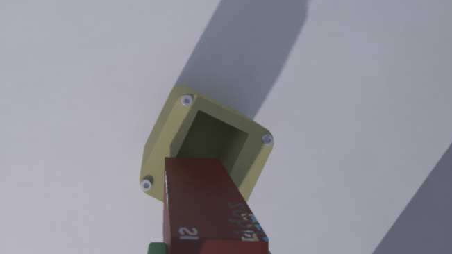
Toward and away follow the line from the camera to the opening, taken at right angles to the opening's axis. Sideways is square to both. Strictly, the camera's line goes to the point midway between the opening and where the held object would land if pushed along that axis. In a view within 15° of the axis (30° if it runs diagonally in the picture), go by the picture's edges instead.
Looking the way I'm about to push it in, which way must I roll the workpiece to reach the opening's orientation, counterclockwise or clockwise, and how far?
Clockwise, 24°.
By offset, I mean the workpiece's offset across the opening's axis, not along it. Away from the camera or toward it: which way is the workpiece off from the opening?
away
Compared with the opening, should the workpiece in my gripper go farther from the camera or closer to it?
It should go closer to the camera.
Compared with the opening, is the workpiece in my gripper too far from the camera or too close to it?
It's too far from the camera.
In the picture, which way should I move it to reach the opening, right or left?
right
